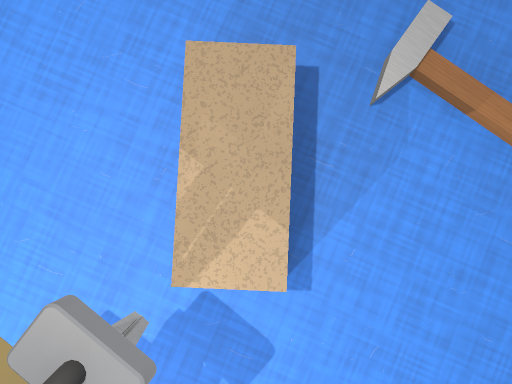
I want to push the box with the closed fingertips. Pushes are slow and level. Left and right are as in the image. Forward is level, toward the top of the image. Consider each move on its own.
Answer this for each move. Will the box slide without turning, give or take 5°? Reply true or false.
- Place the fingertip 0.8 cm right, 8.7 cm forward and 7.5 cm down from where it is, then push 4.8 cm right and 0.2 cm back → false
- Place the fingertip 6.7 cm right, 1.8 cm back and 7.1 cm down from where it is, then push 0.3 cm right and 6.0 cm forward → true
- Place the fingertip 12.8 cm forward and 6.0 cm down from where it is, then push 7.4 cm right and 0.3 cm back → true
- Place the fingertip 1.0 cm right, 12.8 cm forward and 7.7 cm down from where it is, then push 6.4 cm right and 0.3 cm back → true
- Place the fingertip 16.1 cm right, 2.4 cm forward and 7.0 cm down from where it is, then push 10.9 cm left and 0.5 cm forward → false
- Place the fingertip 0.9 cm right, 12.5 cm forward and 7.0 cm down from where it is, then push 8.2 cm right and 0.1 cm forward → true
